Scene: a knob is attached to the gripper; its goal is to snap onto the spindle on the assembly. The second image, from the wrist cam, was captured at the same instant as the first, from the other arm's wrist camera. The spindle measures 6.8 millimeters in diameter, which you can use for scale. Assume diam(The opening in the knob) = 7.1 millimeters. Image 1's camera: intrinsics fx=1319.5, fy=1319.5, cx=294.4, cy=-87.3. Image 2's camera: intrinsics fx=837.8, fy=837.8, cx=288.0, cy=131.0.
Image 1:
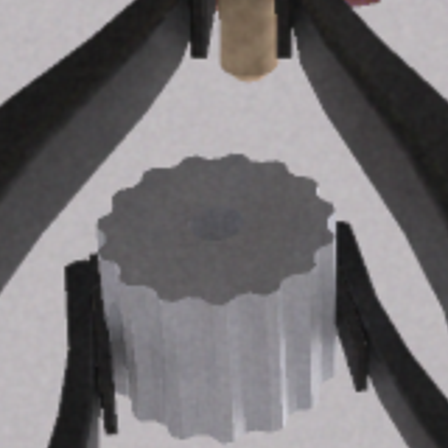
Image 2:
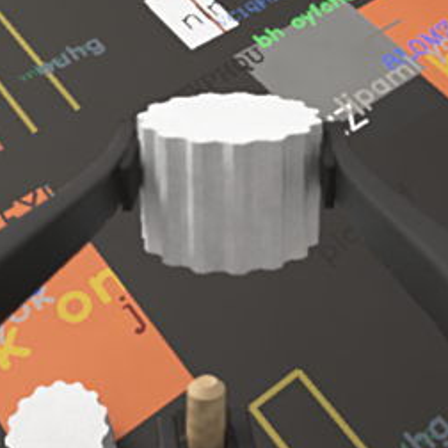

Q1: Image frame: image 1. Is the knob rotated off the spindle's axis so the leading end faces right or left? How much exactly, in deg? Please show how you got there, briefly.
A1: Leading end at x=216, y=223
20 mm back along its center line: x=223, y=342
If it were straight, that would be at x=220, y=342
The difference has a component of 3.7 px right
At about 7.36 px/mm, that's 3.7 / 7.36 = 0.5 mm
Its tail end leans asin(0.5 / 20) = 1° that way, so its leading end points left
=> Left, 1 degree

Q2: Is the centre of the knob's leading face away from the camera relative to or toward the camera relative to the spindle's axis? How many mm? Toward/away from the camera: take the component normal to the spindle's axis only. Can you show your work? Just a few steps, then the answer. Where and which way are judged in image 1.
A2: Image 1: leading end at x=216, y=223, spindle at x=249, y=73
Image 2: leading end at x=231, y=235, spindle at x=206, y=381
Let g be the gap along the axis, d the offset away from image 1's camera, and s the offset to the right in image 1
s ≈ -4.5 mm
In image 1 it looks 19.1 mm out along the axis: 0.86 g - 0.52 d - 0.01 s = 19.1
In image 2 it looks 24.9 mm out along the axis: 0.83 g + 0.55 d - 0.04 s = 24.9
Solving: g = 25.8 mm, d = 6.0 mm
=> Away, 6.0 mm

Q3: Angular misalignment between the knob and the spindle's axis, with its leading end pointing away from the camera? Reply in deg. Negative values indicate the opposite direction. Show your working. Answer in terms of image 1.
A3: Leading end at x=216, y=223
20 mm back along its center line: x=223, y=342
If it were straight, that would be at x=220, y=342
The difference has a component of 0.2 px away from the camera
At about 5.19 px/mm, that's 0.2 / 5.19 = 0.0 mm
Its tail end leans asin(0.0 / 20) = 0° that way
=> 0
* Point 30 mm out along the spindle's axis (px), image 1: x=252, y=276
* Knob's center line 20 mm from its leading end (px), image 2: x=230, y=127
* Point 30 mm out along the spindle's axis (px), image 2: x=208, y=227
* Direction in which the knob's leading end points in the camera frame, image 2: [-0.01, 0.96, 0.29]
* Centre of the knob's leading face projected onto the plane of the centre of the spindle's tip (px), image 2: x=228, y=362
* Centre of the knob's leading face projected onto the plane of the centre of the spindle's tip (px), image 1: x=211, y=50

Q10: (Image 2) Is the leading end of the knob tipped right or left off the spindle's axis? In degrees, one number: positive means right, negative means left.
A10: 1
